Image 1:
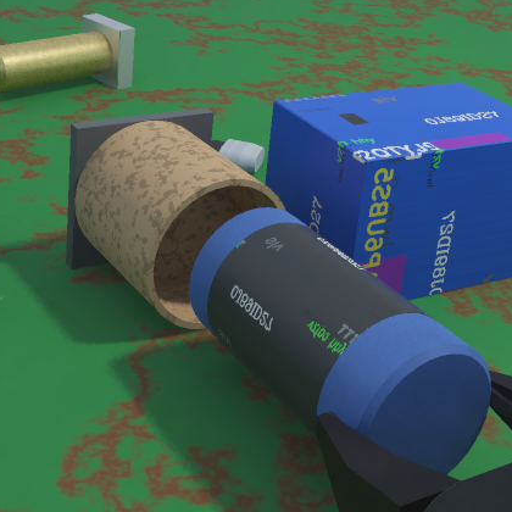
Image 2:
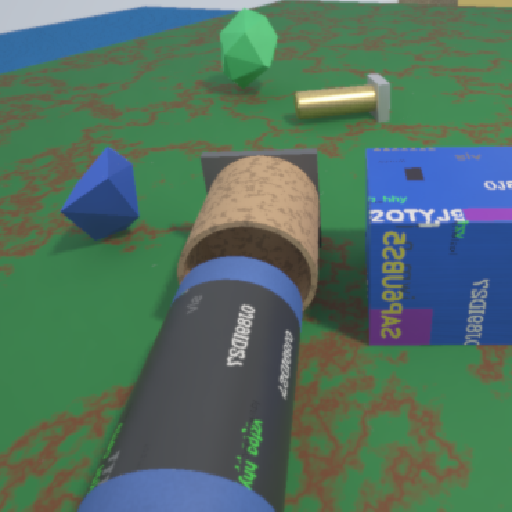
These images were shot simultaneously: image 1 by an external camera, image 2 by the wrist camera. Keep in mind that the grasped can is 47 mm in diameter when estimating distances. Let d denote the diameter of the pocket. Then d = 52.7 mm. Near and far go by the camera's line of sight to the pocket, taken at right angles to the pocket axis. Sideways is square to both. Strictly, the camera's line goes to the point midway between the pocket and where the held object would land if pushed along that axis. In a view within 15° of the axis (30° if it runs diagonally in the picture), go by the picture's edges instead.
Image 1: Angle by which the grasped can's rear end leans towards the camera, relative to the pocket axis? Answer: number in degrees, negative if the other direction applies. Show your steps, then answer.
If it were straight, the grasped can would be seen about 43° from end-on
It's seen about 42° from end-on
Its rear end leans 43 - 42 = 1° closer to the camera, so its leading end points farther from the camera
Answer: 1
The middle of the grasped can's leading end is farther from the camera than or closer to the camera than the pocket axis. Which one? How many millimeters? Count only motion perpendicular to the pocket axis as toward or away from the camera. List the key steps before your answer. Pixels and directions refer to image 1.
Image 1: leading end at (248, 269), pocket at (220, 255)
Image 2: leading end at (241, 303), pocket at (248, 279)
Let g be the gap along the axis, d the offset away from image 1's camera, and s the offset downward in image 1
s ≈ -2.4 mm
In image 1 it looks 10.1 mm out along the axis: 0.66 g + 0.75 d = 10.1
In image 2 it looks -0.6 mm across the axis (right is positive): 0.89 d - 0.45 s = -0.6
Solving: g = 17.4 mm, d = -1.9 mm
Answer: 1.9 mm closer
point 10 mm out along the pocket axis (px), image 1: (235, 268)
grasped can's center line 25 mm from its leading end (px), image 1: (288, 304)
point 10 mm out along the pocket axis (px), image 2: (244, 295)
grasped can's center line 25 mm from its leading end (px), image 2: (227, 355)
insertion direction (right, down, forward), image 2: [-0.04, -0.47, 0.88]
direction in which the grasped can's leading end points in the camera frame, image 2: [-0.01, -0.46, 0.89]
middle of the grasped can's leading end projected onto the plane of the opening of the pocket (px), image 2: (248, 273)
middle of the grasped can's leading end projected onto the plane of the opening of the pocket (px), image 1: (222, 247)
